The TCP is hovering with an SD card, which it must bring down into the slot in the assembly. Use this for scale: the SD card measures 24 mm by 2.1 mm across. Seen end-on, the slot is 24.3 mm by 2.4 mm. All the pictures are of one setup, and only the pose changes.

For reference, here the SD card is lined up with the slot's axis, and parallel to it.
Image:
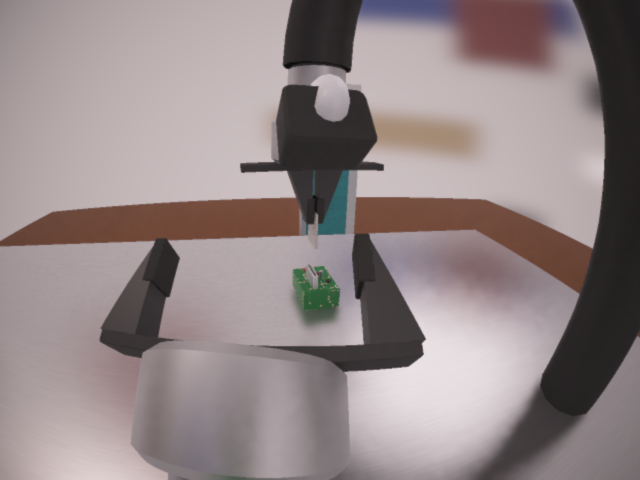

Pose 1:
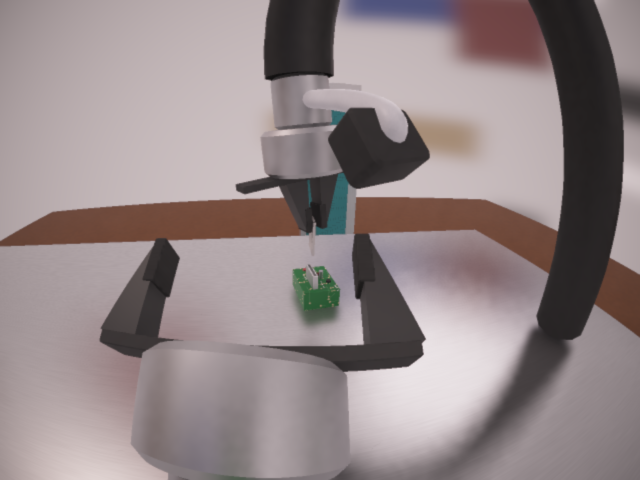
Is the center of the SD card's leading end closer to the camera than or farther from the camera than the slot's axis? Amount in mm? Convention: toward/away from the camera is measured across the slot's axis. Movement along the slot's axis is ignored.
3.2 mm farther
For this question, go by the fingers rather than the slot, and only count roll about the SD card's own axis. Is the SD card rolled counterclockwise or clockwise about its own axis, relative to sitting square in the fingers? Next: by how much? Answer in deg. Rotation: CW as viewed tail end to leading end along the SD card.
26 degrees clockwise
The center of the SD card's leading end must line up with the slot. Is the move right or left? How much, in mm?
1.0 mm right
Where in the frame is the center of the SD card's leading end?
(311, 250)
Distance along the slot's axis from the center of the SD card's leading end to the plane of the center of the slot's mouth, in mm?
19.1 mm

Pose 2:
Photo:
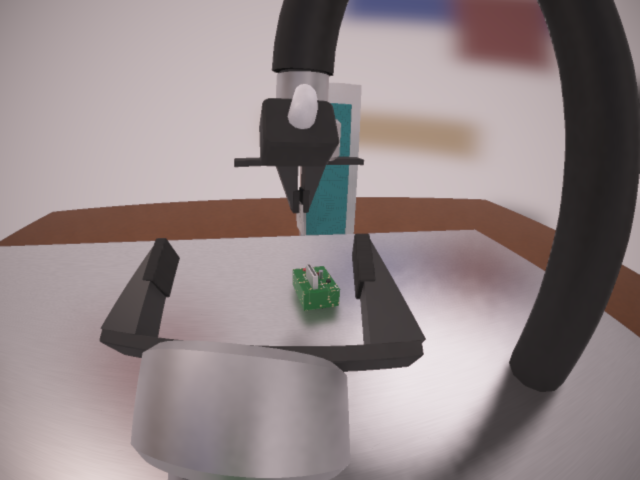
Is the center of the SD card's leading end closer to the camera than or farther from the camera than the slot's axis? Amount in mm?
32.8 mm farther
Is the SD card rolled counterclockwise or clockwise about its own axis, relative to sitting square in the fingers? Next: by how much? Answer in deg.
0 degrees
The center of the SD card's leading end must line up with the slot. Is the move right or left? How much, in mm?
11.7 mm right
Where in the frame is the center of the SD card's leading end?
(300, 230)
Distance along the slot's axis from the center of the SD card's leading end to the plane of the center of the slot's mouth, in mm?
28.1 mm

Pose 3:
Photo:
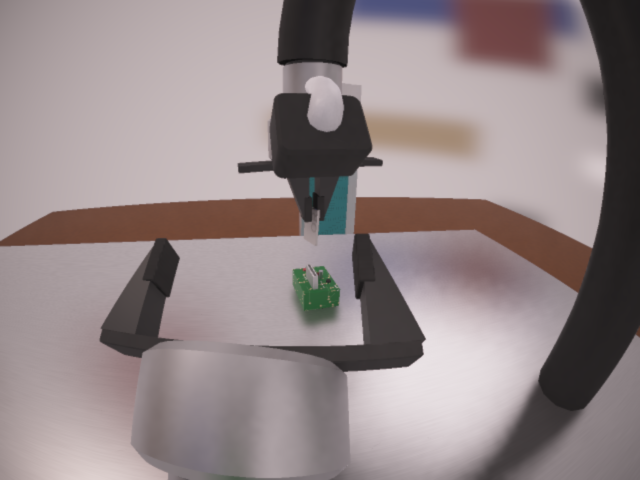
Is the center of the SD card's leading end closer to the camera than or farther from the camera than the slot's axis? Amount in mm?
1.2 mm closer
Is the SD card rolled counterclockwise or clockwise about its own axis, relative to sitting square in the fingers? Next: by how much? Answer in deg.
11 degrees counterclockwise
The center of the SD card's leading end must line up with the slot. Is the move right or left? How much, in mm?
2.2 mm right
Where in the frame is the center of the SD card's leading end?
(310, 242)
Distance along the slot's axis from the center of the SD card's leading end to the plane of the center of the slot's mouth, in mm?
29.1 mm

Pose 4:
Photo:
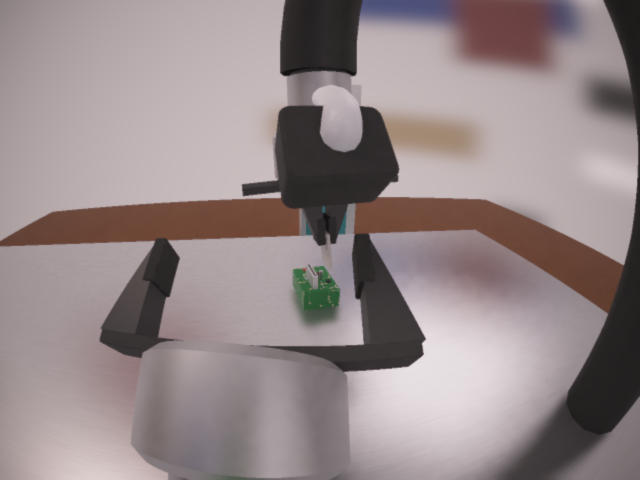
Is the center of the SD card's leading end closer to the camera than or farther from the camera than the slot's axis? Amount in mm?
23.5 mm closer
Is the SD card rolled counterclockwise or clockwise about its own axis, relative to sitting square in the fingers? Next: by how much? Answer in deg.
0 degrees
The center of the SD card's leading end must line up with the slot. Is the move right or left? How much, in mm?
13.9 mm left
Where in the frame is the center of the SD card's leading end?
(327, 265)
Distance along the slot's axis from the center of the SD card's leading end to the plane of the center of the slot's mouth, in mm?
17.3 mm

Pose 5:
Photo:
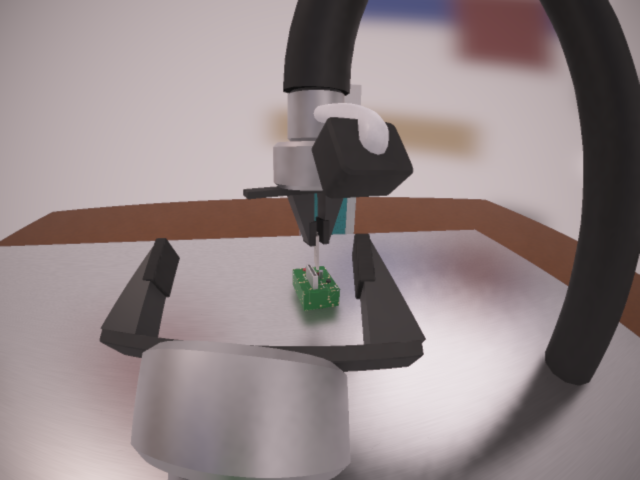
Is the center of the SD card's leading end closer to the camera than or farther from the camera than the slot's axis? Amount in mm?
2.4 mm closer
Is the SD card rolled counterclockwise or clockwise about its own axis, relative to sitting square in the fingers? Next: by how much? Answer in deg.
18 degrees clockwise
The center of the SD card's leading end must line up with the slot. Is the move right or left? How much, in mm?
4.0 mm left
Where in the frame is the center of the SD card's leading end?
(316, 264)
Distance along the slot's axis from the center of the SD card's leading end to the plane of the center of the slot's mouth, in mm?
6.7 mm

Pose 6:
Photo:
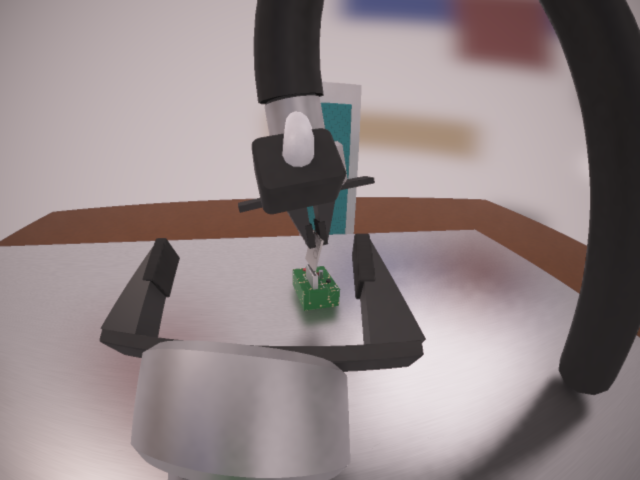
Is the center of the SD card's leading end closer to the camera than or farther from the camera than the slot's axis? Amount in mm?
4.6 mm farther
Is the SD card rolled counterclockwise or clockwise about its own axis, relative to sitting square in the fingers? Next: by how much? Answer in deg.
4 degrees counterclockwise
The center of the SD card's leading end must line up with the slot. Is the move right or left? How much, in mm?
1.7 mm right
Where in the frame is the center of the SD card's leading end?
(310, 264)
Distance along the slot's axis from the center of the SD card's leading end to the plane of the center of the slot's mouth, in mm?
3.2 mm

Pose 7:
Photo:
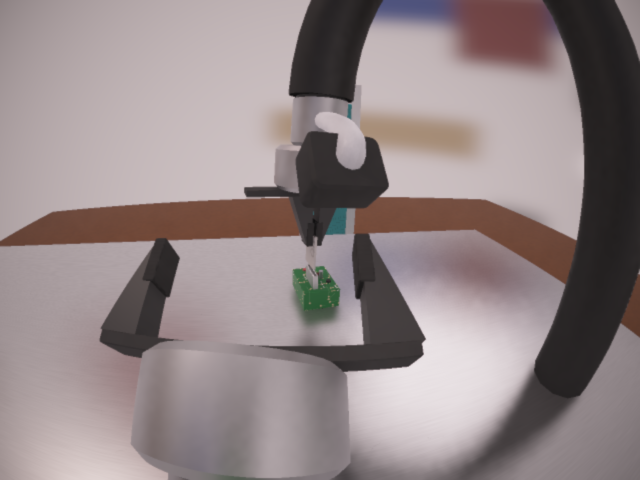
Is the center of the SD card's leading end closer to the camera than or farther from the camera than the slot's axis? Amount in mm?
6.8 mm farther
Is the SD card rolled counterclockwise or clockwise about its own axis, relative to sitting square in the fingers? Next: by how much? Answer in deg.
0 degrees
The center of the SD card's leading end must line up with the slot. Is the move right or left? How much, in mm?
1.8 mm right
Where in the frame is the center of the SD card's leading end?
(310, 264)
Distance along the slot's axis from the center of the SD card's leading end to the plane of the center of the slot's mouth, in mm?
2.3 mm
